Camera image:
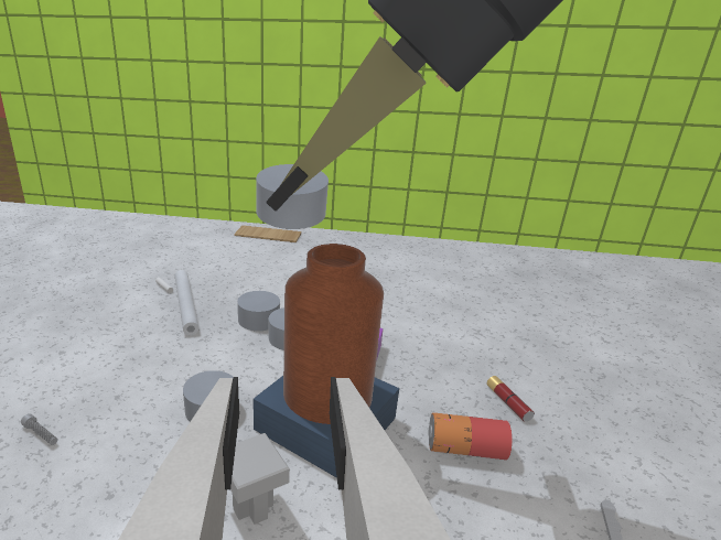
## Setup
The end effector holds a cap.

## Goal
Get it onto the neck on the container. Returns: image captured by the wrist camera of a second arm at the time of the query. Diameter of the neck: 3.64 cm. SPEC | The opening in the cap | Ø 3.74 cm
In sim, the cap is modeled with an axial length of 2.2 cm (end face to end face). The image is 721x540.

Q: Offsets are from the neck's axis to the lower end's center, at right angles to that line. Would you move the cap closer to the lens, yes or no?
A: No
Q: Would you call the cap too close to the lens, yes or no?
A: Yes
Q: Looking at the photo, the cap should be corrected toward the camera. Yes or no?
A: No
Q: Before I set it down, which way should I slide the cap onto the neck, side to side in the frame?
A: Right
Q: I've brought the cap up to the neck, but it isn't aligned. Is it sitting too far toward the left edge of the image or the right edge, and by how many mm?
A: The left edge, 28.3 mm
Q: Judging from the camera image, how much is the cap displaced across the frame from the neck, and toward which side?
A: 28.3 mm toward the left
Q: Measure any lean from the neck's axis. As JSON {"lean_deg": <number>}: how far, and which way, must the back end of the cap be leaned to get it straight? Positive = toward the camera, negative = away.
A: {"lean_deg": -7}
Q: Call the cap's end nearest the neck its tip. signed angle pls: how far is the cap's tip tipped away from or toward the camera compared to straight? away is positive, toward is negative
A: +7°
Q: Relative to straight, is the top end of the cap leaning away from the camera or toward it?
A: It leans 7 degrees toward the camera.
